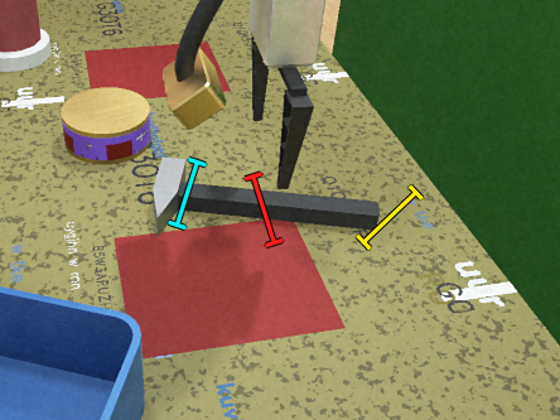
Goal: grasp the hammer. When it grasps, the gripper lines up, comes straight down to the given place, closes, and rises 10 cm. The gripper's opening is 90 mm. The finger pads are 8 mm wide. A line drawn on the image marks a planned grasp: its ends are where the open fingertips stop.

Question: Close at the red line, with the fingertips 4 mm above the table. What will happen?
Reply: It swings in the fingers, since they grip too far from its center of mass.
